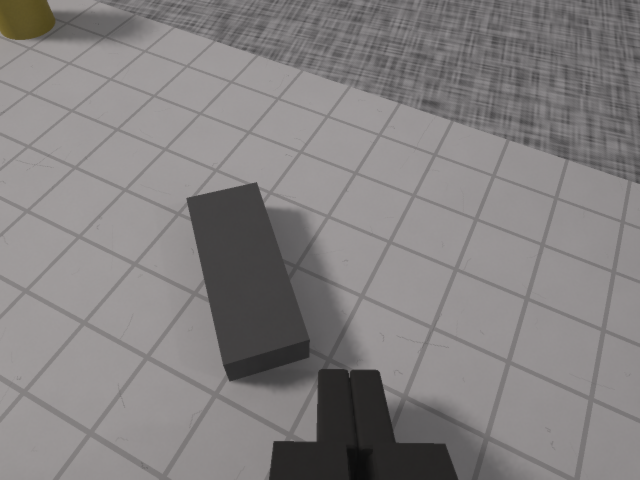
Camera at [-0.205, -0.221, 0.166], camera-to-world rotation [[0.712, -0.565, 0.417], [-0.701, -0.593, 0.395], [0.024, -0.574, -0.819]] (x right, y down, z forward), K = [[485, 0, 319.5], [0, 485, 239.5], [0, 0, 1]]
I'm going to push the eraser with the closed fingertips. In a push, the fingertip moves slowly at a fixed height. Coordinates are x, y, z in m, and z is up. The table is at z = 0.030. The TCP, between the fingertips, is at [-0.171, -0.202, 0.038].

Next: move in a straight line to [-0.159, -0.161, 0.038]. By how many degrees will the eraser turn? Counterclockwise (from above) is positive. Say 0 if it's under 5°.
6

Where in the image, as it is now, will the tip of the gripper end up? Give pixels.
[275, 278]

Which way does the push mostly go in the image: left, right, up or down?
up

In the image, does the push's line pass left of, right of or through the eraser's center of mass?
Right of it
